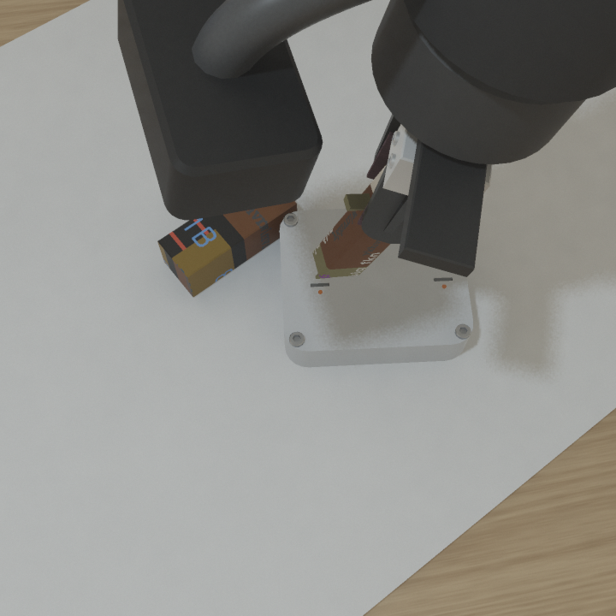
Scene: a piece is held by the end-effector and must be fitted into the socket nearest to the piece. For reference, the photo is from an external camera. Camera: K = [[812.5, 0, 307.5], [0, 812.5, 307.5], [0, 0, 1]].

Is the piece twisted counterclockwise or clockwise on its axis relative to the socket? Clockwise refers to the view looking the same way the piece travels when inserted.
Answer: counterclockwise
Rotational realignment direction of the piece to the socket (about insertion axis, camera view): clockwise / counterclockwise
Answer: clockwise
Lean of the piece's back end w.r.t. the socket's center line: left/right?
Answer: right
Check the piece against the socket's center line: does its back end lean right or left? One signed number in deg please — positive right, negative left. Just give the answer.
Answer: 21.6
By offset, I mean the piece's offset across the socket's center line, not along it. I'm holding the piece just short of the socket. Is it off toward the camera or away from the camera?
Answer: It's off toward the camera.
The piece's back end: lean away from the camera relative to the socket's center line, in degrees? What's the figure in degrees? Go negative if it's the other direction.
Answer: 1.3
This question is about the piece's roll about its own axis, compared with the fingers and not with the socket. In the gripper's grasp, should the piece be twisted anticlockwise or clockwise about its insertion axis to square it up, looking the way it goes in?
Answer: Clockwise
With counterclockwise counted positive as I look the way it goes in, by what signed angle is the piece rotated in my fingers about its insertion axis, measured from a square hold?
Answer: 25.3°
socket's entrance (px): (319, 284)
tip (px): (323, 277)
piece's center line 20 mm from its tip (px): (342, 256)
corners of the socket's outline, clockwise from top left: (310, 283), (329, 282), (329, 285), (310, 286)
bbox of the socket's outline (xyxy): [310, 282, 329, 286]
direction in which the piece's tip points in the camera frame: [-0.37, 0.39, 0.84]
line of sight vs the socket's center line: 26.2°
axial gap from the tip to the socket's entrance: 20.3 mm
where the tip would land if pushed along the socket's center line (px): (322, 297)
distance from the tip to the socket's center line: 6.5 mm
